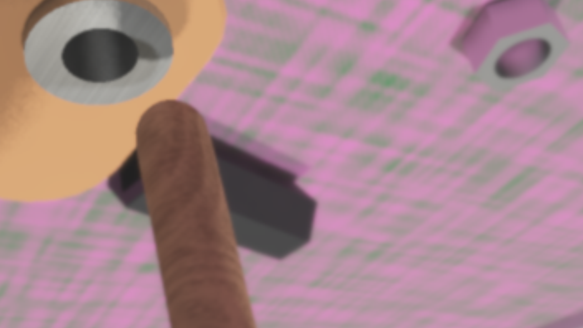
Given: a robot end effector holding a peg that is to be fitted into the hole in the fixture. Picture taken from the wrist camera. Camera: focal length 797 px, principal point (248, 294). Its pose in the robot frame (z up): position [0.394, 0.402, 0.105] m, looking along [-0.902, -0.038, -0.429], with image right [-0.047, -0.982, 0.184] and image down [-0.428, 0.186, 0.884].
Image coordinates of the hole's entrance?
(100, 56)

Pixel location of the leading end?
(166, 110)

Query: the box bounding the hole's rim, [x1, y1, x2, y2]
[61, 27, 138, 82]

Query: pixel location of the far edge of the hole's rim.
(105, 82)

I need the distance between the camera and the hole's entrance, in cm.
9.7 cm

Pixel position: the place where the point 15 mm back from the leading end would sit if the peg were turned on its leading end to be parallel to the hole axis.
(186, 222)

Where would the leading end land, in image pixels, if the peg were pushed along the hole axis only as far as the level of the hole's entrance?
(157, 60)

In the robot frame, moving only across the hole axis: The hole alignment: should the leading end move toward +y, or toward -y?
+y

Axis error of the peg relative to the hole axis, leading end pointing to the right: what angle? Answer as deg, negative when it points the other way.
-1.5

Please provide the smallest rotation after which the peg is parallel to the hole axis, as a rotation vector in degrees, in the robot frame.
[-2, -3, 0]

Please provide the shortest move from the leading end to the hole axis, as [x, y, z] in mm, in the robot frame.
[2.2, 6.3, 0.0]

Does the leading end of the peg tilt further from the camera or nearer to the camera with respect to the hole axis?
Further

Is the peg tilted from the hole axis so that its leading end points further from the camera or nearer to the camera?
Further

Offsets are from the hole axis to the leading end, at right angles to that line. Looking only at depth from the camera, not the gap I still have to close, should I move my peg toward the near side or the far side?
Toward the near side.

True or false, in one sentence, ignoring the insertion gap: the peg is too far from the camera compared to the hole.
True, it is too far from the camera.

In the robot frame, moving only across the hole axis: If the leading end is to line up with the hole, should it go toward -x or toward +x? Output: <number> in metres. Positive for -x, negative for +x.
-0.0022
